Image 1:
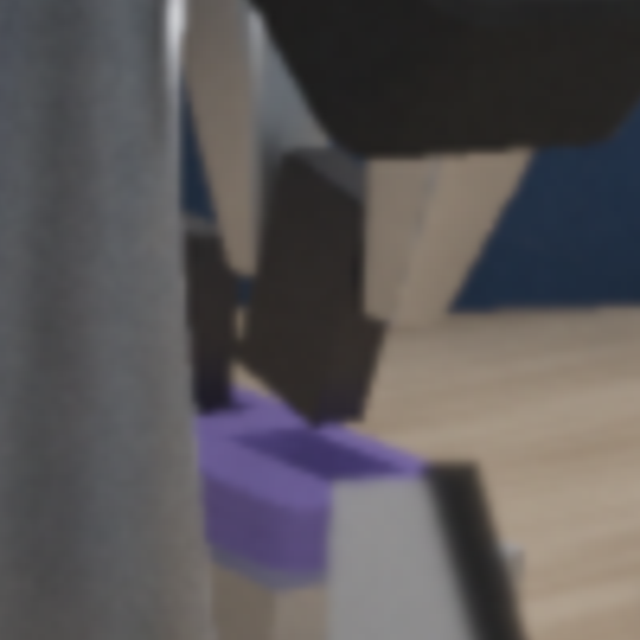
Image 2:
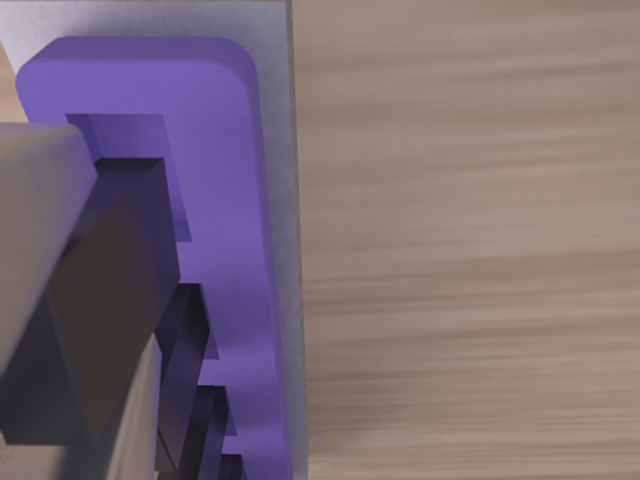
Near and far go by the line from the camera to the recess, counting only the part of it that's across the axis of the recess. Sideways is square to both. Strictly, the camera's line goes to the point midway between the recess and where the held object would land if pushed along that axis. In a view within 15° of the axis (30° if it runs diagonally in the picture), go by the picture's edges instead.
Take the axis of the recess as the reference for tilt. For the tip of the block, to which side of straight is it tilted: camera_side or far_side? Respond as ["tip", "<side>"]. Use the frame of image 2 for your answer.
["tip", "far_side"]
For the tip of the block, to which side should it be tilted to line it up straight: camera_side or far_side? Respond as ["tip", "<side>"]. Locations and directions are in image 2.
["tip", "camera_side"]
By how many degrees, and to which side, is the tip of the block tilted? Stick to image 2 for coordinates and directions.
8° to the right
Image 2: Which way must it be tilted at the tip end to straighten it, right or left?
left
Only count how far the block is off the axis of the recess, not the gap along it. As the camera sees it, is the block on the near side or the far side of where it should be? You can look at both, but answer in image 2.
the near side
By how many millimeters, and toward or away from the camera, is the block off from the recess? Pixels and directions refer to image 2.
2.2 mm toward the camera.
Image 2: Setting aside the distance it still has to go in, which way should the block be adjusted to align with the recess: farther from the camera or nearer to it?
Farther
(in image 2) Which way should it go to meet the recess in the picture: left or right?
Left
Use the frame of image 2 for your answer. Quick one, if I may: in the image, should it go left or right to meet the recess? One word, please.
left
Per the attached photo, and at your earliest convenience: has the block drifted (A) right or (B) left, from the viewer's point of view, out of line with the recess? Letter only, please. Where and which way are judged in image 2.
A
